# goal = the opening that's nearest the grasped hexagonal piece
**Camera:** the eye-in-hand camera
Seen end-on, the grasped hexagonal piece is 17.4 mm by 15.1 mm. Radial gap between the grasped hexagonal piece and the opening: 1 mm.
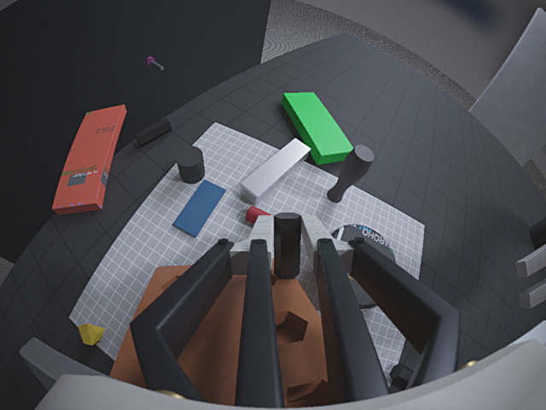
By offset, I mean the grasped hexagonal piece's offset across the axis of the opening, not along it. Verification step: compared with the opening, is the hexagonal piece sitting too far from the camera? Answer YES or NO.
YES

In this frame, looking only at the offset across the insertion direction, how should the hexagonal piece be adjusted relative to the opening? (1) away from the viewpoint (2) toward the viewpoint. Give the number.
2

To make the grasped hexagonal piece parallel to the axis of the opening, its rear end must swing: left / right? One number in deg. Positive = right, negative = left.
0

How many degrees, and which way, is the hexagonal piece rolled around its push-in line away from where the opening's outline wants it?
14° clockwise.

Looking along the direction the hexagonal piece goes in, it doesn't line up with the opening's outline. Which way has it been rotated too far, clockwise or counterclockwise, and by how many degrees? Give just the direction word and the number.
clockwise 14

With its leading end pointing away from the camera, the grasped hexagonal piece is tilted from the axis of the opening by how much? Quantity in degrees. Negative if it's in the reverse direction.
0
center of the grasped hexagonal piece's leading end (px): (286, 273)
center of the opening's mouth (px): (263, 279)
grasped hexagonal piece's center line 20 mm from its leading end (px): (287, 246)
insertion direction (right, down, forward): [0.01, 0.98, 0.22]
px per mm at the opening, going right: 1.5
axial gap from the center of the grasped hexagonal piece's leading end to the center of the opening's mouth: 2.2 mm
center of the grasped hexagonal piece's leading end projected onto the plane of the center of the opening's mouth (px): (286, 276)
